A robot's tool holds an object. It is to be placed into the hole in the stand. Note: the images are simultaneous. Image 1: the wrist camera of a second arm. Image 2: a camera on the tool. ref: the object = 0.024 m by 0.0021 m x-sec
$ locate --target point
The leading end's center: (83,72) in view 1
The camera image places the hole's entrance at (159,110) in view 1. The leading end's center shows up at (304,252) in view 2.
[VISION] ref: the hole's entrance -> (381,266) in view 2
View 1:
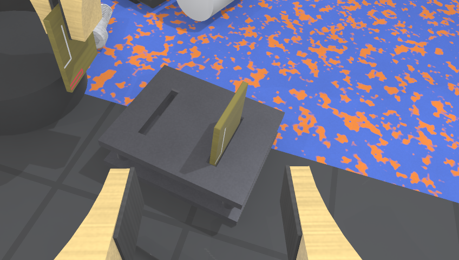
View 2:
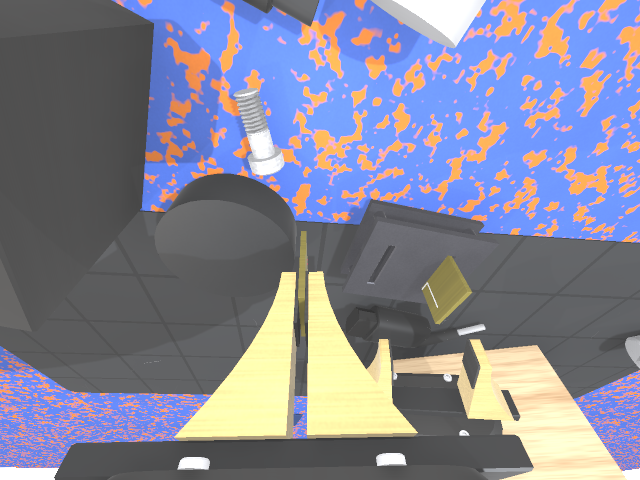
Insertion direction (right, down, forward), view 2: [-0.02, -0.67, 0.74]

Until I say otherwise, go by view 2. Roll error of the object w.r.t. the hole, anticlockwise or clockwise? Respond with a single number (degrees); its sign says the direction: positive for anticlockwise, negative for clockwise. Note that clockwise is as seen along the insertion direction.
14

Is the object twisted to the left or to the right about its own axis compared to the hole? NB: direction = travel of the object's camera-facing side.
Left
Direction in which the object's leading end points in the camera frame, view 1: [-0.12, 0.62, 0.77]
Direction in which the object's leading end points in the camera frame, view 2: [-0.02, -0.67, 0.74]
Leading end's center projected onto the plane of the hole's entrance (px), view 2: (304,250)
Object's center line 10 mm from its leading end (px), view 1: (77,52)
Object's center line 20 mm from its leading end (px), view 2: (303,290)
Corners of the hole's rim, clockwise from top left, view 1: (171,89), (178,91), (145,134), (137,131)

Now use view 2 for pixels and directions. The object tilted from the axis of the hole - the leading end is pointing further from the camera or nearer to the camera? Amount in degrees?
0°

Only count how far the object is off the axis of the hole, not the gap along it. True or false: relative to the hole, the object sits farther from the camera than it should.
False

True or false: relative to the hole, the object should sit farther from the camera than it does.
True
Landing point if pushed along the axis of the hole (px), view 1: (83,74)

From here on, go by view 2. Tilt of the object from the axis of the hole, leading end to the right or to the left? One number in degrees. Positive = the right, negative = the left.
0
